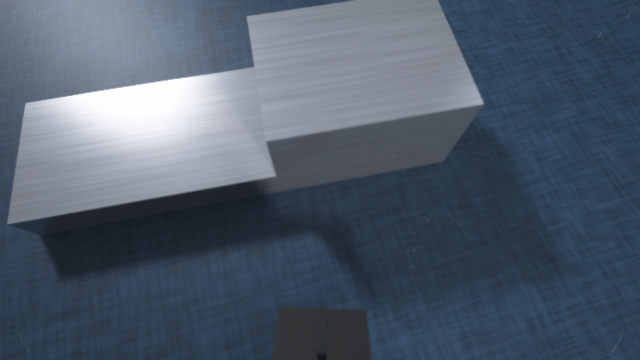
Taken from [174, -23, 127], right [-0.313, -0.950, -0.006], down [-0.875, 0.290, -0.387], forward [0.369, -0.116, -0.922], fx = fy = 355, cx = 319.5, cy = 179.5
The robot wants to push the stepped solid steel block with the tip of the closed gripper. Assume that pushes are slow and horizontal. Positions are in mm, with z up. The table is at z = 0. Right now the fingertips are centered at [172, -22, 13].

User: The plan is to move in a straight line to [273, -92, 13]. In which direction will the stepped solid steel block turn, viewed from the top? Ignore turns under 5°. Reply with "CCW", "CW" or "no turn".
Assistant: CCW
